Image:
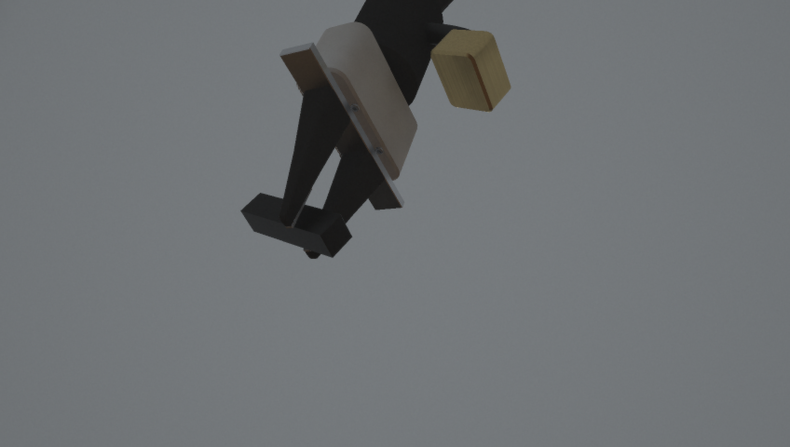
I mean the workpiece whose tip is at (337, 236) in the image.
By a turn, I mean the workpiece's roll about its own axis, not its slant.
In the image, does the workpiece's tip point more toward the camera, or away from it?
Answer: Toward

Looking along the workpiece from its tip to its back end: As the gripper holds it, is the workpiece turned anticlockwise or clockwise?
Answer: Clockwise

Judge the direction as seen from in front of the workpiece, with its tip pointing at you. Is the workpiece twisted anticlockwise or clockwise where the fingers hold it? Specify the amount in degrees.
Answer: Clockwise, 6°

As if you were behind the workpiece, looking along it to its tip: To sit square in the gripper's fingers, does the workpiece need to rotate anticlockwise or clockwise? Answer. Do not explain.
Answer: Clockwise

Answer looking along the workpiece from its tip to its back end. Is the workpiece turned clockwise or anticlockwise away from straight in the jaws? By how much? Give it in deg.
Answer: Clockwise, 6°
